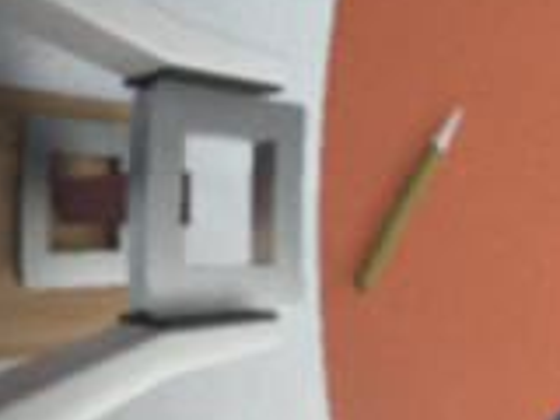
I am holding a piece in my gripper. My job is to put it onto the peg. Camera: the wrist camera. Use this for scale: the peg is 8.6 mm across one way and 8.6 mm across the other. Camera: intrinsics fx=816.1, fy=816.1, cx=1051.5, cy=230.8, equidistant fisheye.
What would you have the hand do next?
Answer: It's lined up and straight, so guide it straight on.
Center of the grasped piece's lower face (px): (206, 202)
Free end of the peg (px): (174, 197)
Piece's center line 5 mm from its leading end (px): (221, 201)
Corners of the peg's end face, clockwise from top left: (160, 176), (188, 178), (188, 217), (159, 217)
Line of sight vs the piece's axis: 31°
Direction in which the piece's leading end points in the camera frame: [-1.00, 0.00, 0.00]
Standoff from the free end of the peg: 12.3 mm
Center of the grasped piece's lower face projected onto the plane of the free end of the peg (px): (172, 204)
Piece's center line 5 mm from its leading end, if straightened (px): (221, 202)
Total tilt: 0°
